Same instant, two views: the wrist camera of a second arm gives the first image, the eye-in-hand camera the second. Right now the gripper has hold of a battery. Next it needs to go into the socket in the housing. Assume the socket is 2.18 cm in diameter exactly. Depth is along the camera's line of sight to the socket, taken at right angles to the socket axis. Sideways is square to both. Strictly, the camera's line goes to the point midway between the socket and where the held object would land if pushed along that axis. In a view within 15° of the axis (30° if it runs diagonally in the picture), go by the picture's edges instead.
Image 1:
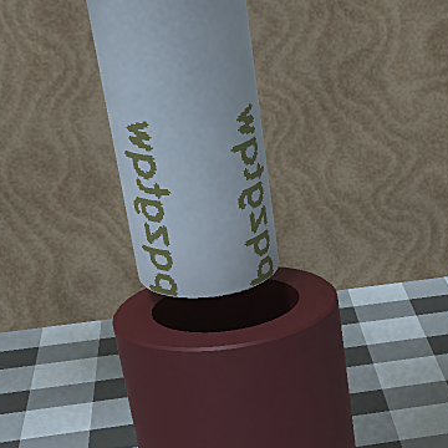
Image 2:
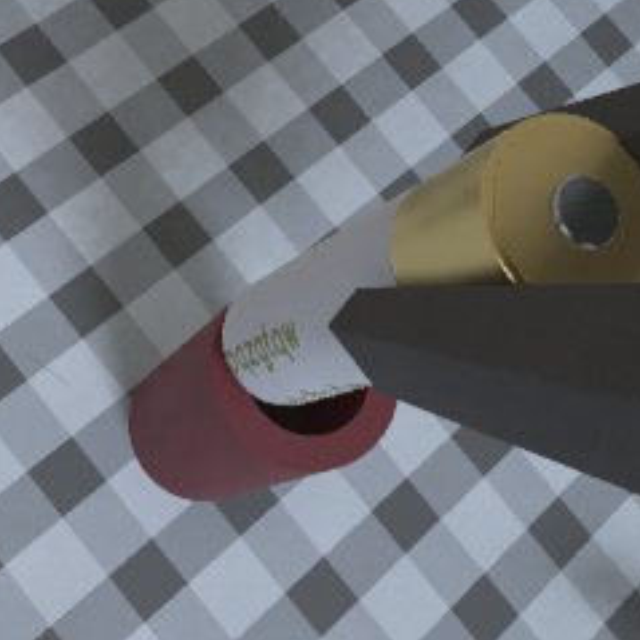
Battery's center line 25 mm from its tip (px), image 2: (356, 309)
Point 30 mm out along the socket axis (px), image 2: (389, 326)
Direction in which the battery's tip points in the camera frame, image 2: [-0.28, 0.21, 0.94]
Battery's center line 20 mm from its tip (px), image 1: (189, 142)
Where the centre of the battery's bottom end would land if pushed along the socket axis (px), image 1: (213, 290)
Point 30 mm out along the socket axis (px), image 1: (192, 101)
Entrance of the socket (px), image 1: (226, 303)
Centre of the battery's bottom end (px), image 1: (209, 270)
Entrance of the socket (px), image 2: (307, 370)
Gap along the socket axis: 0.33 cm
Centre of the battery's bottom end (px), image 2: (282, 341)
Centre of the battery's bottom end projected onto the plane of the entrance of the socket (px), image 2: (275, 345)

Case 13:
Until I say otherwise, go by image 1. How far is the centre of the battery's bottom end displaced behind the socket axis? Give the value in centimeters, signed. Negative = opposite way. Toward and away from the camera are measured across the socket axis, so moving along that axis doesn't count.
0.64

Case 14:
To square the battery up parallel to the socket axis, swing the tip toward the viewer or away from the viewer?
Toward

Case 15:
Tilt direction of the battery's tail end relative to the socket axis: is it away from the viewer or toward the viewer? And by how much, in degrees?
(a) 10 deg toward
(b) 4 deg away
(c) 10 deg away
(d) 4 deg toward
d
